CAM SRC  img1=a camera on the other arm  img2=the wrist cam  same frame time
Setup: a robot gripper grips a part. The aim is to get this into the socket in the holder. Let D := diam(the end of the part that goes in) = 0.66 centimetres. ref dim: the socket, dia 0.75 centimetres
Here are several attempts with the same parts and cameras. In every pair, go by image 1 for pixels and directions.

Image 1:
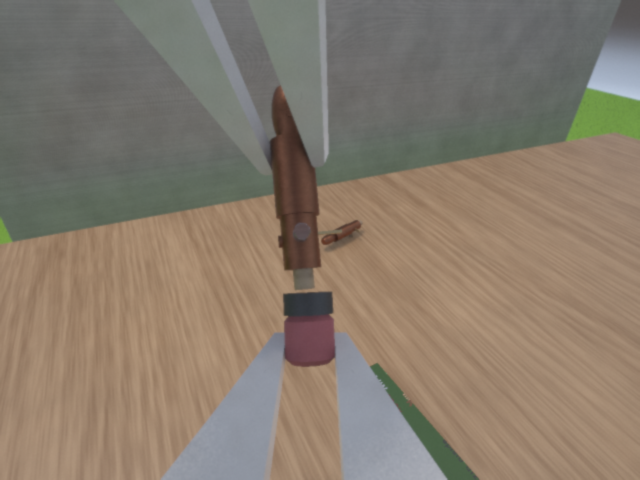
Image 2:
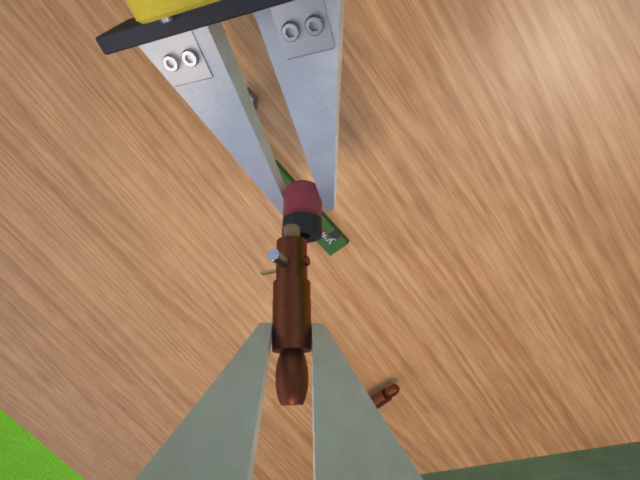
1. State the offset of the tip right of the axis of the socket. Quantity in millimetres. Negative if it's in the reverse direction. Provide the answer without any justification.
-1.0
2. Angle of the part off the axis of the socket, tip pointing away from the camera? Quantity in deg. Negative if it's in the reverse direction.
1
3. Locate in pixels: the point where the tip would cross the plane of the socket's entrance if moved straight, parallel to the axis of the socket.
x=304, y=293
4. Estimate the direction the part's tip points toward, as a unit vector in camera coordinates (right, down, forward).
[0.10, 0.99, -0.09]

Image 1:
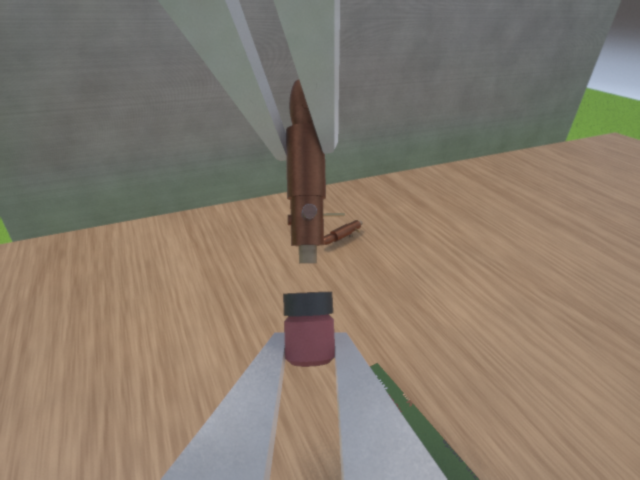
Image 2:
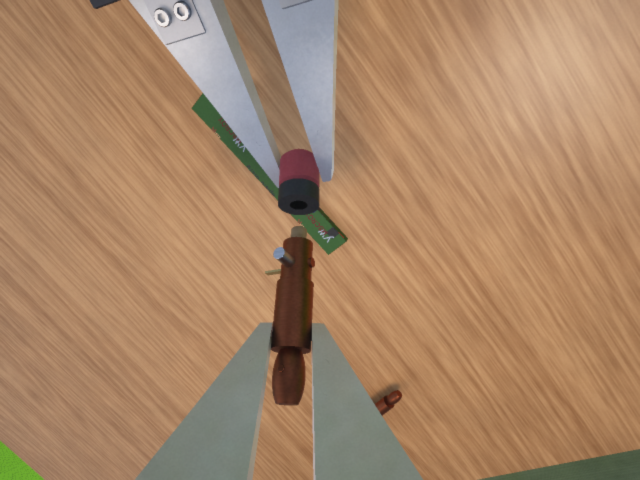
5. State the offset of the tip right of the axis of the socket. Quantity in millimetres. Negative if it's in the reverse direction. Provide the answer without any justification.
0.5
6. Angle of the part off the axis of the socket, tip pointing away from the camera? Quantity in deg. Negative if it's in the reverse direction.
3
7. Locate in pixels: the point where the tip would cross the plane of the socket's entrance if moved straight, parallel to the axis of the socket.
x=309, y=292
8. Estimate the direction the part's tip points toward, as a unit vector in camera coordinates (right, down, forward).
[0.02, 1.00, -0.06]

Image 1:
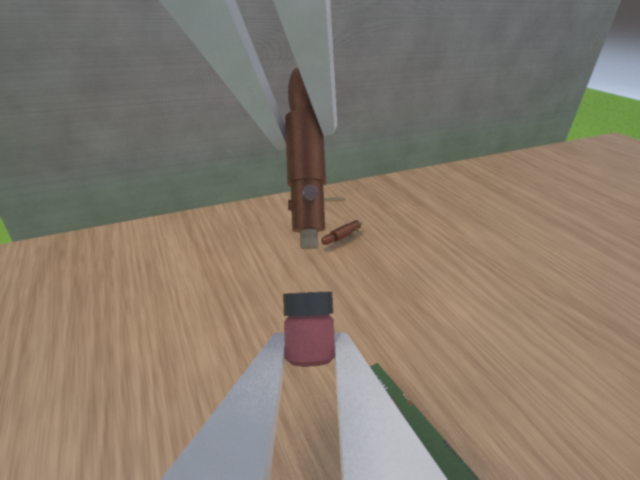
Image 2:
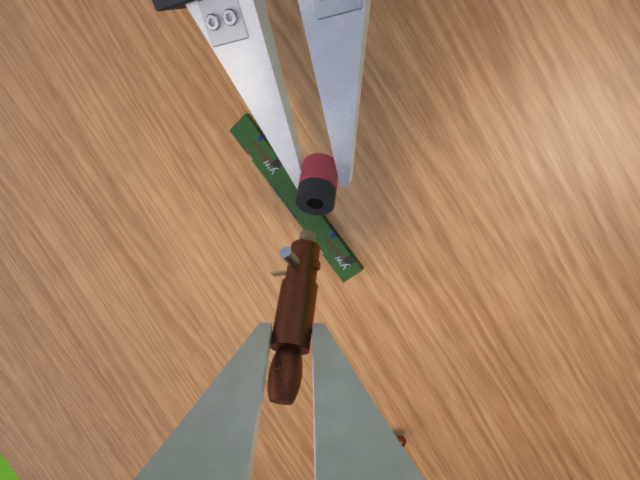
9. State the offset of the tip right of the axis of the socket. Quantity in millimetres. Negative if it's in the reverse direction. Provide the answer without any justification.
1.3
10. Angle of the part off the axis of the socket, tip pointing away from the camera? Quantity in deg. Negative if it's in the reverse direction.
0
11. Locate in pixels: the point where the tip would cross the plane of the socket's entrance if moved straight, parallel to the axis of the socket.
x=311, y=292
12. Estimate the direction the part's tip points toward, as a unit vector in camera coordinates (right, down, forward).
[0.04, 0.99, -0.12]
